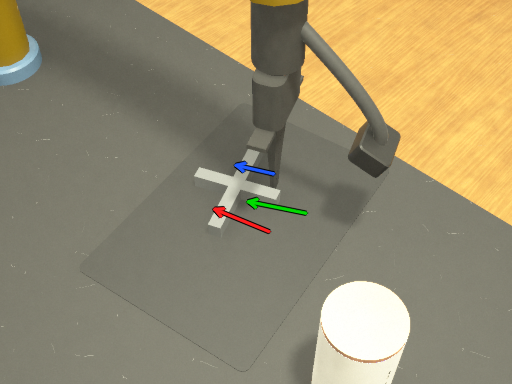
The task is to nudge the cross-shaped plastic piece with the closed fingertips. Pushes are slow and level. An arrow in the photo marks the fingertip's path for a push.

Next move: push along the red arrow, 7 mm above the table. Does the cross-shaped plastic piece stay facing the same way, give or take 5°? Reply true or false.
false
